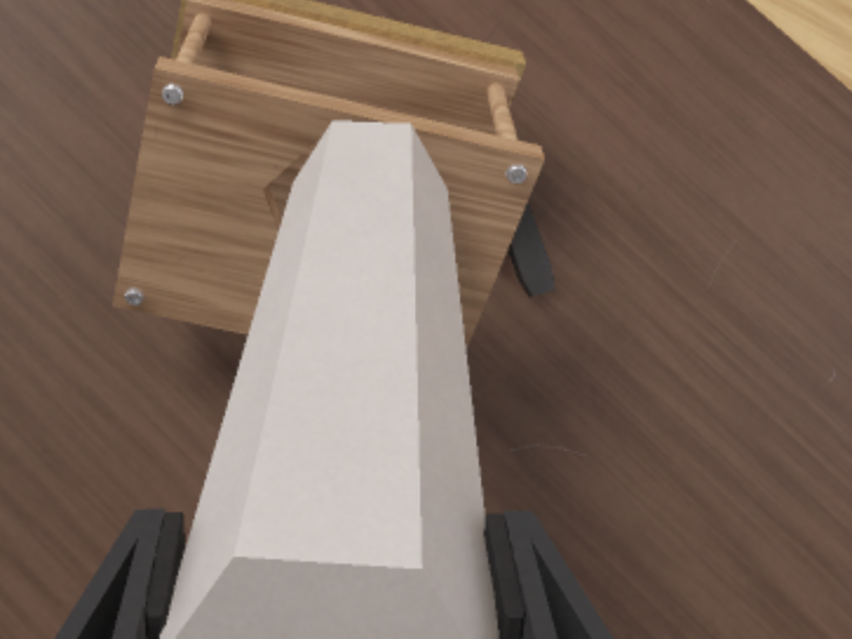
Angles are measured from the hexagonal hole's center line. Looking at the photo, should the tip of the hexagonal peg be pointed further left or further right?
It should be pointed further left.

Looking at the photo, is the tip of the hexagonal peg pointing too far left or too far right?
It's pointing too far right.

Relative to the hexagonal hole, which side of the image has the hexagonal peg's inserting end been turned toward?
Right

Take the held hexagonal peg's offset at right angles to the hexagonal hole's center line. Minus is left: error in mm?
6.4 mm

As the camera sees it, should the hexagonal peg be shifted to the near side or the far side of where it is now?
the far side

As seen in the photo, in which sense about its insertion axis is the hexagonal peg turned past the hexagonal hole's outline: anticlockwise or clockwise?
anticlockwise

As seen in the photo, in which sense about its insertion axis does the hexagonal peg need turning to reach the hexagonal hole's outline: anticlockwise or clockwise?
clockwise

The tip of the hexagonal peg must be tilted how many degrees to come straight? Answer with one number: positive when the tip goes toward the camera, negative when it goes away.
+10.3°

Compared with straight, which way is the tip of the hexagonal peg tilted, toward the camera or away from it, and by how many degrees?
Away from the camera, 10.3°

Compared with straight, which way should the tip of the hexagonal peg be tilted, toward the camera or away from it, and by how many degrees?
Toward the camera, 10.3°
